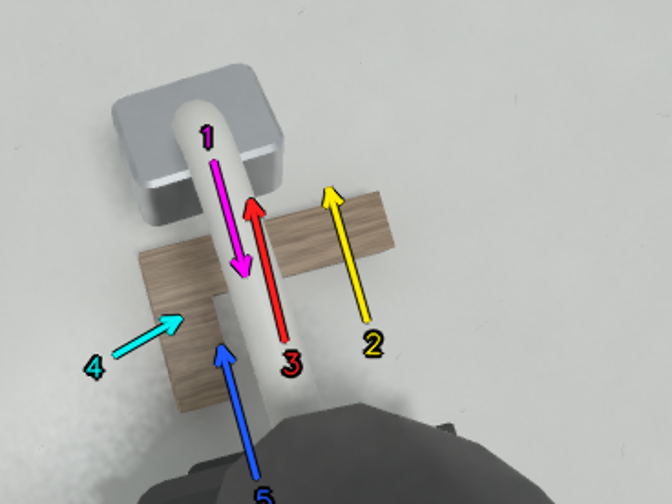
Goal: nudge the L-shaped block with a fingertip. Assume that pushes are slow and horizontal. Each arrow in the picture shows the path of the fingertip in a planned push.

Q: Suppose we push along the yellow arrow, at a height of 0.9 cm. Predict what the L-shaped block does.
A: It slides, and turns counterclockwise by about 30° (seen from above).
